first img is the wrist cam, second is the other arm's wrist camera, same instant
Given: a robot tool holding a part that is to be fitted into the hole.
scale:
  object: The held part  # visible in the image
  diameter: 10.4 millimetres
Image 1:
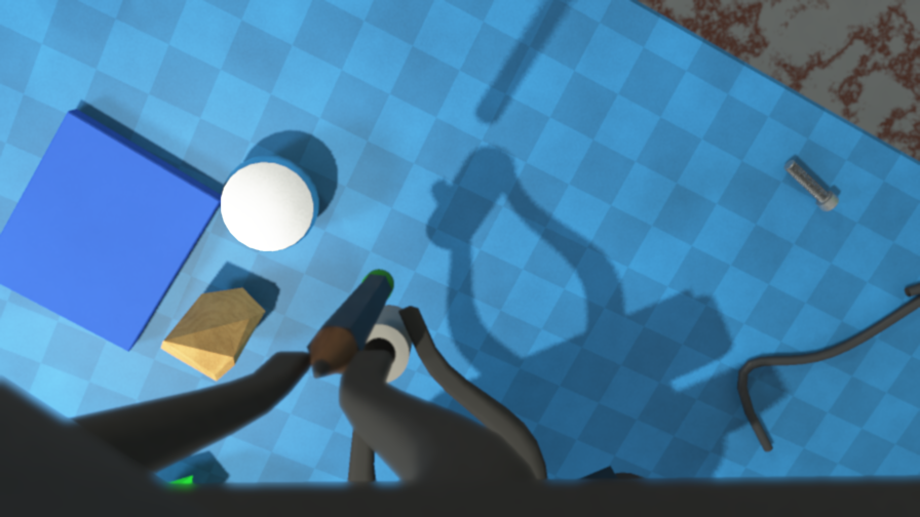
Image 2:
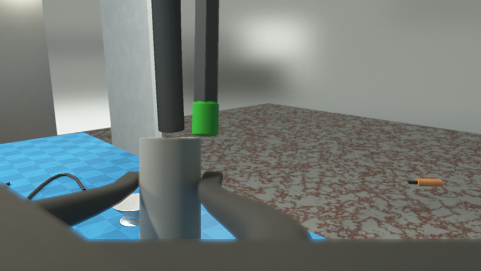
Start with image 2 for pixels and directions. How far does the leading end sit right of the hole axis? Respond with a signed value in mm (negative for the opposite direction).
12.6

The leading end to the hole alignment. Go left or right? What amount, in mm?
12.6 mm left

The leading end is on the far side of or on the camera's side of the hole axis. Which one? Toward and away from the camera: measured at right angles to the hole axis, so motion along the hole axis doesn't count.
far side
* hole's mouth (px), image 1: (379, 354)
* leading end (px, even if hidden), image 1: (379, 283)
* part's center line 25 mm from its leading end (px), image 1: (373, 292)
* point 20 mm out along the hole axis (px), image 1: (373, 367)
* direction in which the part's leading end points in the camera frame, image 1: [-0.03, -0.07, 1.00]
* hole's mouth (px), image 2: (170, 137)
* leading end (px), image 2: (205, 136)
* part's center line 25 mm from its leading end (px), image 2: (206, 72)
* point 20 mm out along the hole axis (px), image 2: (170, 78)
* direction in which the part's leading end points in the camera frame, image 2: [-0.02, 1.00, 0.00]
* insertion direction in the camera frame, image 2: [0.00, 1.00, 0.00]
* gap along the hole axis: 0.2 mm
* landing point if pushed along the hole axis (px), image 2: (205, 136)
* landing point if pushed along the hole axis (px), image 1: (379, 283)

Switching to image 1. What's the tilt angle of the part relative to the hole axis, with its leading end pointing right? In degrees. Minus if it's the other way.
-0.8

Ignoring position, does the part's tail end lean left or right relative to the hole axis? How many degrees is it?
0.8° right
